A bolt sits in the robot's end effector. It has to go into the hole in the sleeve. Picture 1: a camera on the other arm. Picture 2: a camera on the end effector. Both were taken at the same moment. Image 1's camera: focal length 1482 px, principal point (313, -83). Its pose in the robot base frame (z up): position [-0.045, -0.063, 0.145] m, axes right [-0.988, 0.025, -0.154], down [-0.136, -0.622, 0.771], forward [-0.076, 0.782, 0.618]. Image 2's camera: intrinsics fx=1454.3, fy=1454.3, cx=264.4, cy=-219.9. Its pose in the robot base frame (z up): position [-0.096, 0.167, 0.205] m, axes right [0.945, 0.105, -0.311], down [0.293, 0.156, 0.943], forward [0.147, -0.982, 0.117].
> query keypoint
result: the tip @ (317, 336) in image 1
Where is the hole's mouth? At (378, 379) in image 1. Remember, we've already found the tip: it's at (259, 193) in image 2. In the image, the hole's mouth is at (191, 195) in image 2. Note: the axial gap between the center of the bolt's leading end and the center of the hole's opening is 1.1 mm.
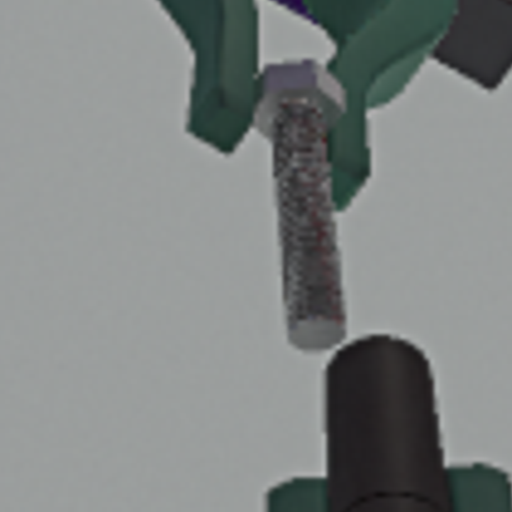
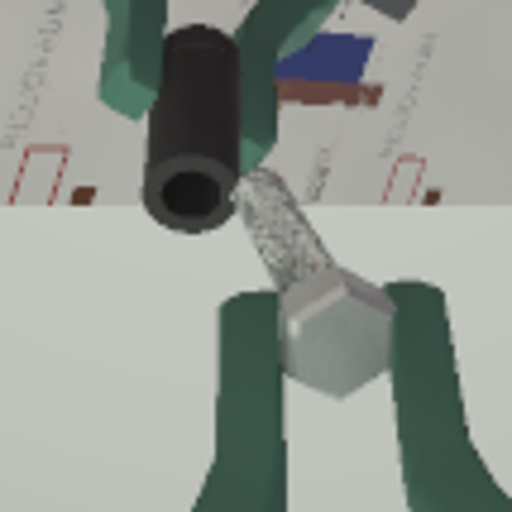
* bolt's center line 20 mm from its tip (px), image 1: (301, 168)
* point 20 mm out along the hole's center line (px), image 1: (367, 255)
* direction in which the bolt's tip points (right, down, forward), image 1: [0.08, 0.68, -0.73]
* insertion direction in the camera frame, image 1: [0.02, 0.38, -0.92]
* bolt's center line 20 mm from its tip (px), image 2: (308, 282)
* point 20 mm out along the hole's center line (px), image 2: (184, 338)
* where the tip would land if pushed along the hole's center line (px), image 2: (258, 186)
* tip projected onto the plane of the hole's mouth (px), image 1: (317, 343)
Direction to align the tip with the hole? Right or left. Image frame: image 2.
left
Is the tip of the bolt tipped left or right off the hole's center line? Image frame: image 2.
left
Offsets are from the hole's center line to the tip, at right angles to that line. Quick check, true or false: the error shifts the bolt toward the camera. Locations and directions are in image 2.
True
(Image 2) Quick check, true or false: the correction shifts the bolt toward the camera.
False
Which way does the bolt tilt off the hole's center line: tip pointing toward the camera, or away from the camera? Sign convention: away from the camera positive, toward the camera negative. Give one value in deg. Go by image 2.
16.4
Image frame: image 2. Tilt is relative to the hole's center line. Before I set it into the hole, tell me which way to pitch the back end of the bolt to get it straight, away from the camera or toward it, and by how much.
Away from the camera by 16.4°
